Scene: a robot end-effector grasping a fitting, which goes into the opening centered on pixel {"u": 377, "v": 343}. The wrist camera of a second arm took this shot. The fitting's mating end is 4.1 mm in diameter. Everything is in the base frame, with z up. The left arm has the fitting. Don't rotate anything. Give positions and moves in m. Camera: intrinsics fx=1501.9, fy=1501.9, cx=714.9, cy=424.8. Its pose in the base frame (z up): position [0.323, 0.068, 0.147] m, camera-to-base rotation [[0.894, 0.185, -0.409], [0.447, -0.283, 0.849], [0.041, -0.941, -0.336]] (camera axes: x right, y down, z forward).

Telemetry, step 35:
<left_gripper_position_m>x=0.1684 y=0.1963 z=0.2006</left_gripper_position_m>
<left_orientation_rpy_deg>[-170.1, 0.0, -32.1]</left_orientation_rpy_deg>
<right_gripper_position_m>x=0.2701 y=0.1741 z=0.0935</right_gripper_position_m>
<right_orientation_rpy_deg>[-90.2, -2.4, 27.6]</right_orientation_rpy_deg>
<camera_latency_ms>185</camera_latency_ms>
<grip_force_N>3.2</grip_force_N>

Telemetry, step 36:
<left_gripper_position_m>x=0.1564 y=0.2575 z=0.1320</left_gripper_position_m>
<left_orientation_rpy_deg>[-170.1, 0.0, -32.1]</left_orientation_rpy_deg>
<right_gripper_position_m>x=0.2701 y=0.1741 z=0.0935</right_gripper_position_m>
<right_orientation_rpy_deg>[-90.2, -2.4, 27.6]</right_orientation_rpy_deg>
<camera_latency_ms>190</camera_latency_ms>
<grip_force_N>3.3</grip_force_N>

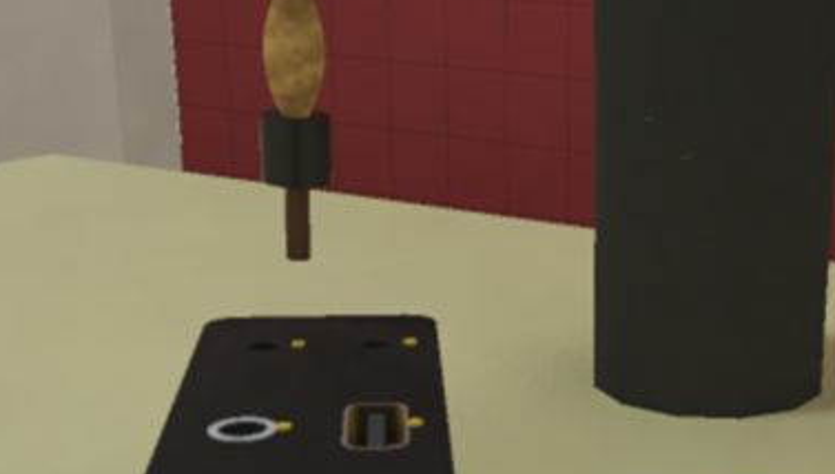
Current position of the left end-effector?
x=0.1564 y=0.2575 z=0.1320
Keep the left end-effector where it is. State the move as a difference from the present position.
x=0.0000 y=0.0000 z=0.0000
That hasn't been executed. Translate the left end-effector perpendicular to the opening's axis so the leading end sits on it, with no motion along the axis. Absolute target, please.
x=0.1764 y=0.2524 z=0.1320
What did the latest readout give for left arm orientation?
[-170.1, 0.0, -32.1]
